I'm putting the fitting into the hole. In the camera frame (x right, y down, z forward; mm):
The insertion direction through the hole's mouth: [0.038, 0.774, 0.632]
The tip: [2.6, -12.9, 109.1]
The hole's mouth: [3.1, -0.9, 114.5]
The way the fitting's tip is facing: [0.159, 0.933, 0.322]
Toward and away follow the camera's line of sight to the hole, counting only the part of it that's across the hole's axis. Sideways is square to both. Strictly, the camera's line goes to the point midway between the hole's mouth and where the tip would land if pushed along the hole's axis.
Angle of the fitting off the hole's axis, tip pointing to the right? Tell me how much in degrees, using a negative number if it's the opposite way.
+7
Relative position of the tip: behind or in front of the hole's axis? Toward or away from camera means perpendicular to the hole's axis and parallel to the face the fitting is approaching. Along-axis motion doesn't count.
Behind
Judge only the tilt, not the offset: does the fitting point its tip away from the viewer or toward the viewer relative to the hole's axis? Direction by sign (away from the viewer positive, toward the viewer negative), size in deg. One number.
-20
